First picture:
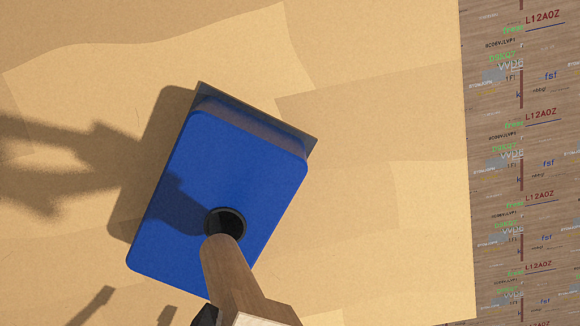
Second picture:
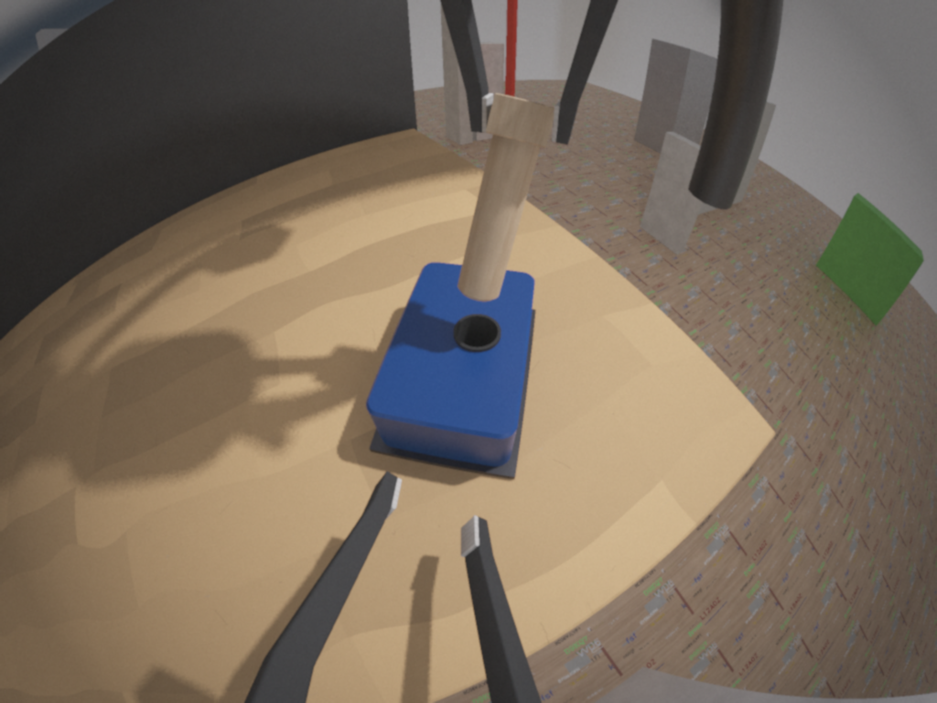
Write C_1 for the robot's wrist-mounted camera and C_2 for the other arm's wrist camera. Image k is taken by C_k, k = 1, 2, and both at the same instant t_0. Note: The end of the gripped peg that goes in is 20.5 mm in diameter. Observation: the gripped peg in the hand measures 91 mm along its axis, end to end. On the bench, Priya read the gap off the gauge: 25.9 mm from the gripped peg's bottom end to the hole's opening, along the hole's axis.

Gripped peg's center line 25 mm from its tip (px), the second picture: (489, 245)
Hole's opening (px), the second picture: (477, 330)
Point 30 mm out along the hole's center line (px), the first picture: (216, 257)
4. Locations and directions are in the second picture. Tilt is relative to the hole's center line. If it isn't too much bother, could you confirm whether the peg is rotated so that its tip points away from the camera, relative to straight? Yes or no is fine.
No
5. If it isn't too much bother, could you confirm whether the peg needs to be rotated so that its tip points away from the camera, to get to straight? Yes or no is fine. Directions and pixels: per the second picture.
Yes
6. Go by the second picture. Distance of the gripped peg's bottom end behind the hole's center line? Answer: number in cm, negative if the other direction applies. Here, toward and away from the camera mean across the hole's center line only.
+0.2
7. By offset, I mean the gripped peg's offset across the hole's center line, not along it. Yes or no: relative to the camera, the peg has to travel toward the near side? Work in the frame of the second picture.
Yes
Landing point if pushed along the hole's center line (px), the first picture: (225, 225)
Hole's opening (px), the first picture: (224, 227)
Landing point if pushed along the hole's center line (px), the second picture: (477, 328)
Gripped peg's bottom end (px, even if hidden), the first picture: (218, 250)
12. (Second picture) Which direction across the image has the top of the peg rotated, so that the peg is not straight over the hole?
Right
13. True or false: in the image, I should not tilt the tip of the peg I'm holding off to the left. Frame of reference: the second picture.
True
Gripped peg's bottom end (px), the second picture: (477, 293)
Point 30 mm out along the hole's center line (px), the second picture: (477, 289)
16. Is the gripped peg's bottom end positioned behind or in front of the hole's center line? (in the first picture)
In front
